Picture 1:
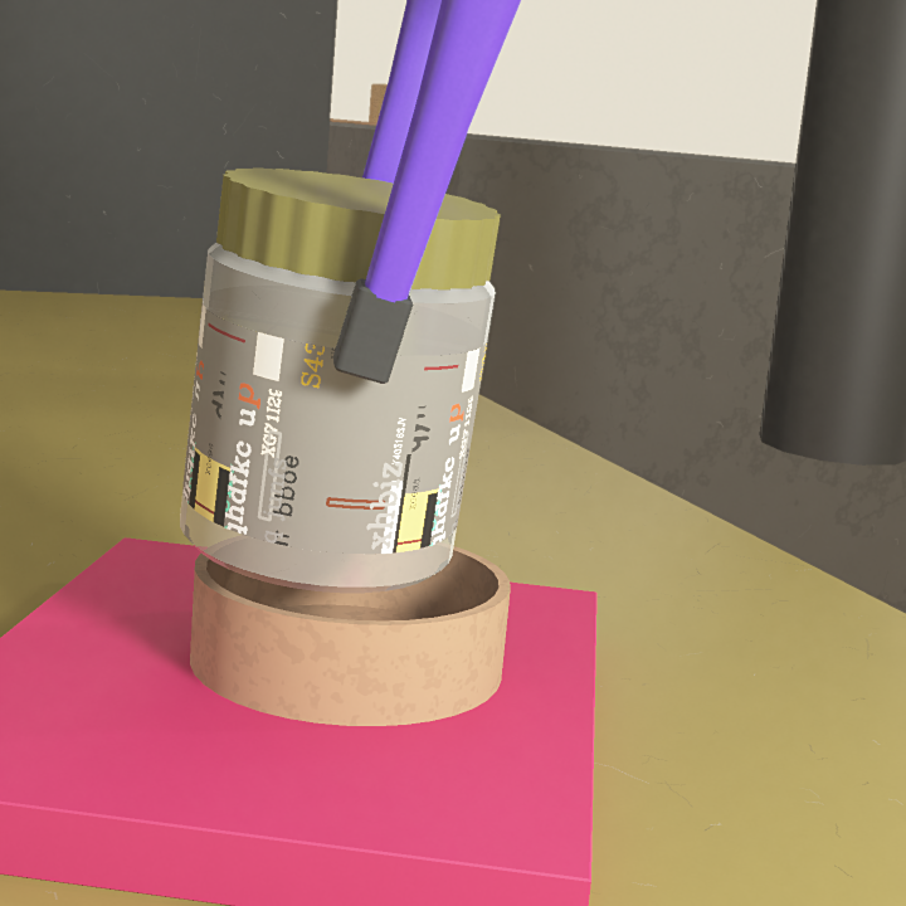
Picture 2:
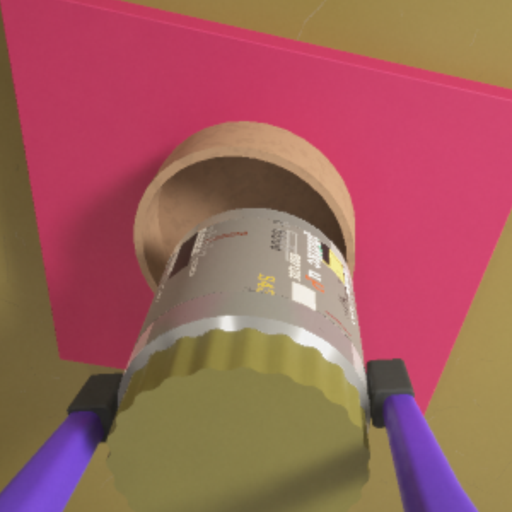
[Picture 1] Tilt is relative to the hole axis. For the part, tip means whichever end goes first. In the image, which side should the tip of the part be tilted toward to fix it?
Right

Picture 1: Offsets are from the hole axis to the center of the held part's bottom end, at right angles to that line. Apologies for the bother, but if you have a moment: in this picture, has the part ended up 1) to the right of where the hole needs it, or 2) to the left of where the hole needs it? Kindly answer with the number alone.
2

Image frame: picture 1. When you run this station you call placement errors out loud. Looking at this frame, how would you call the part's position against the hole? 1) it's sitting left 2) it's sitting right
1

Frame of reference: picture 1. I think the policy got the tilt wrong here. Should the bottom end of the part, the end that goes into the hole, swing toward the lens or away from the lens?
toward

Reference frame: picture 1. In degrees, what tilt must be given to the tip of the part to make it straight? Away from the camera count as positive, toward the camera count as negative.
-4°

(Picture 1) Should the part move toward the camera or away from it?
away

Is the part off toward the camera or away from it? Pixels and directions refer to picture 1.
toward

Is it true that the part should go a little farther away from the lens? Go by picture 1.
Yes
